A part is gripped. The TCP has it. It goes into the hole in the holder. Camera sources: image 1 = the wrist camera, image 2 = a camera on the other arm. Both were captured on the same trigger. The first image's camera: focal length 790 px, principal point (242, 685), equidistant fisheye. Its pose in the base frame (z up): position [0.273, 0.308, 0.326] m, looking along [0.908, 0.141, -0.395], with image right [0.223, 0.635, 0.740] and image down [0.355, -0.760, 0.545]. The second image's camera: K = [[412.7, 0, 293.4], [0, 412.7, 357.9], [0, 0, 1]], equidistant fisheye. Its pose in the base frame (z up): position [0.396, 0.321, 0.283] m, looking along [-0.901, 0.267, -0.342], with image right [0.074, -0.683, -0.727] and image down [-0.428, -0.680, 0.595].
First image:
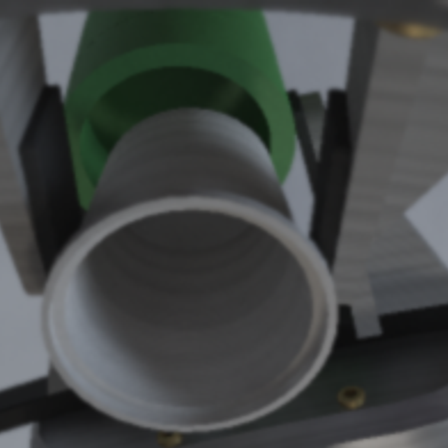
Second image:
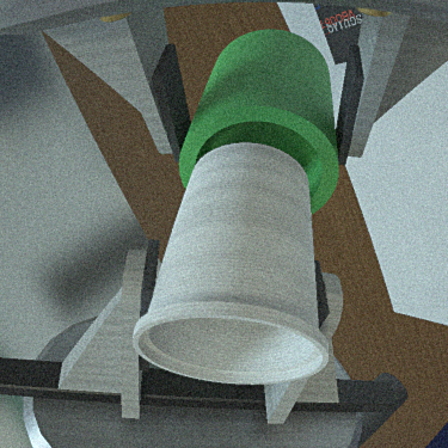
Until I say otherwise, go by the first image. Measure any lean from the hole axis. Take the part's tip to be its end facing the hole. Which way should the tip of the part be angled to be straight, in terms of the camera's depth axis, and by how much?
Toward the camera, 6°

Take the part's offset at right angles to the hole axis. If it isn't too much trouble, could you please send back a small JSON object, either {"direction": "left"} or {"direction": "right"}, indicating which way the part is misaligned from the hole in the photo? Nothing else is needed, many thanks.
{"direction": "right"}

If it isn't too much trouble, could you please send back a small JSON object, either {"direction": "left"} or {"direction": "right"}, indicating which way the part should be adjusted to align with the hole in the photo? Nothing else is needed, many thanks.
{"direction": "left"}

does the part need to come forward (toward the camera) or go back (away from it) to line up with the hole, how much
forward, 2.3 mm

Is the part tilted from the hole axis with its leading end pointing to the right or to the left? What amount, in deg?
1° right
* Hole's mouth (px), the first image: (175, 148)
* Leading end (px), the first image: (188, 183)
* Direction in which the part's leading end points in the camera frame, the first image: [-0.05, -0.88, 0.47]
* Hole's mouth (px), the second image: (258, 173)
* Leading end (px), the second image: (249, 186)
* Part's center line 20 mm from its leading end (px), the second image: (239, 263)
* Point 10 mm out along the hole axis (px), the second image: (254, 202)
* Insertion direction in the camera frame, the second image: [0.02, -0.90, 0.43]
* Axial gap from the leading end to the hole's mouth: 7.7 mm
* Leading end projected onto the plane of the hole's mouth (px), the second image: (252, 164)
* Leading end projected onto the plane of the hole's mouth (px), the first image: (188, 159)

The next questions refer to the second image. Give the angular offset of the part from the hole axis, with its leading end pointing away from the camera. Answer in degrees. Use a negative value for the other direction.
-6

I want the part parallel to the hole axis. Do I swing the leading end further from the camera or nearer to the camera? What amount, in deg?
6° further

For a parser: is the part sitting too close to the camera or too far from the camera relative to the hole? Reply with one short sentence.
It is too close to the camera.

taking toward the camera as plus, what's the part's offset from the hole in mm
+2.5 mm
